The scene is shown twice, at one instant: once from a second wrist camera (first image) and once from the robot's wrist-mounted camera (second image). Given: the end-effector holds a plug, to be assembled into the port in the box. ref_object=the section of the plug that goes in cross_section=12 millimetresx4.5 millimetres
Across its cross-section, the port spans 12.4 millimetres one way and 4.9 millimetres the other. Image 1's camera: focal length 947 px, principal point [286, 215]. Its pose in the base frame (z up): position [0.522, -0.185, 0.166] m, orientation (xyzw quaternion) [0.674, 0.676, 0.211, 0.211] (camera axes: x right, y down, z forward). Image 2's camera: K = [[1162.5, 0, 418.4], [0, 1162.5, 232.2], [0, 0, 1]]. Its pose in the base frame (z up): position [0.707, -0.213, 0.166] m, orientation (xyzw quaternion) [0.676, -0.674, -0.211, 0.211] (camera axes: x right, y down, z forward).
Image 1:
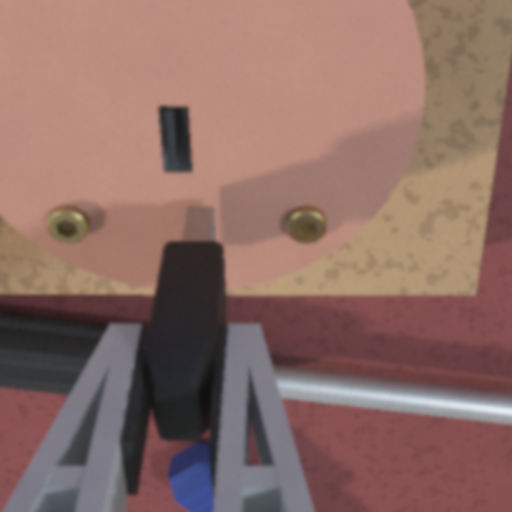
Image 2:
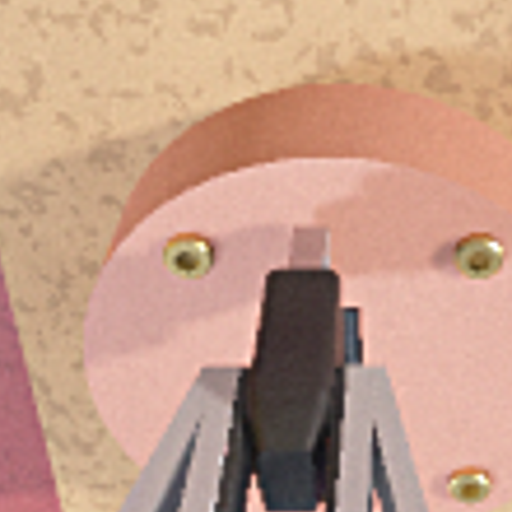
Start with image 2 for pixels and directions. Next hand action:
Move the plug 6 mm right and 16 mm to the far side. Then push it straight in.
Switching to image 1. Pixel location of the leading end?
[202, 235]
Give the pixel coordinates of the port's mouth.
[175, 140]
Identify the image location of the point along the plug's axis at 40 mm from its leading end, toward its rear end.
[178, 413]
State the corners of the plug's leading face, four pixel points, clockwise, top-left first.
[186, 205], [214, 205], [217, 264], [191, 264]
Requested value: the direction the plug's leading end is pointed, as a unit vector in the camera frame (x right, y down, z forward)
[0.01, -0.57, 0.82]
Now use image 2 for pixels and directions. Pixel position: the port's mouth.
[345, 340]
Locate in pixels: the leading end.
[313, 261]
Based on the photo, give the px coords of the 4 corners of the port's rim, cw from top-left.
[326, 307], [360, 307], [363, 372], [330, 372]
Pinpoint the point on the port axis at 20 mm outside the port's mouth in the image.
[337, 439]
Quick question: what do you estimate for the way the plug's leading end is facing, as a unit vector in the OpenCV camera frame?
[-0.01, -0.57, 0.82]
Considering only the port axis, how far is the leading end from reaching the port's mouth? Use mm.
3 mm
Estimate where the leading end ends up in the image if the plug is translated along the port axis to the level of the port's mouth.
[314, 248]
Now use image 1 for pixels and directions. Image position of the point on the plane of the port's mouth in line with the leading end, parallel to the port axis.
[203, 225]
